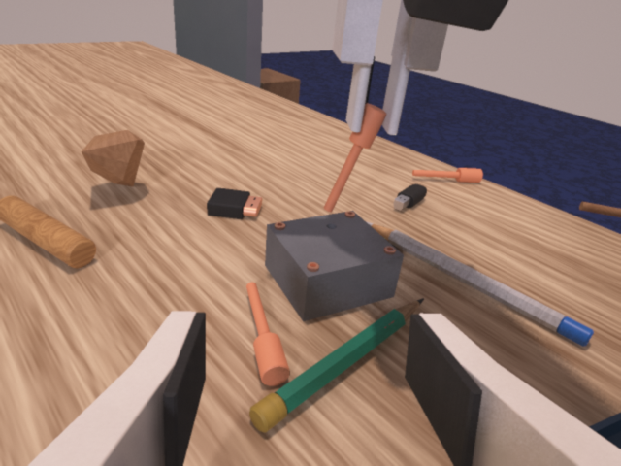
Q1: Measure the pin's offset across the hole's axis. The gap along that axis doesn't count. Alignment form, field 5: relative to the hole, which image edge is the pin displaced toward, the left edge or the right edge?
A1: Left edge
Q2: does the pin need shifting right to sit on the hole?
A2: yes
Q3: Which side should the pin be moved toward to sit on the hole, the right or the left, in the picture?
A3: right
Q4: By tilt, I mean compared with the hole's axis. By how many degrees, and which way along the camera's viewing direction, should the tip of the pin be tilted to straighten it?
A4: 5° away from the camera
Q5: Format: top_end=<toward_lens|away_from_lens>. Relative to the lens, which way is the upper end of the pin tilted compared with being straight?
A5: top_end=away_from_lens
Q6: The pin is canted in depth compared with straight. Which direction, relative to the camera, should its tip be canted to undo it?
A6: Away from the camera
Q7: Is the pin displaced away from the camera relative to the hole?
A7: Yes
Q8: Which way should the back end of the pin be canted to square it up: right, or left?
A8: It should be canted left.
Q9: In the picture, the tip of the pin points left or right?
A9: left
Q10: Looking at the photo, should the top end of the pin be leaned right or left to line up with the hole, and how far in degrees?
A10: Left, 17°
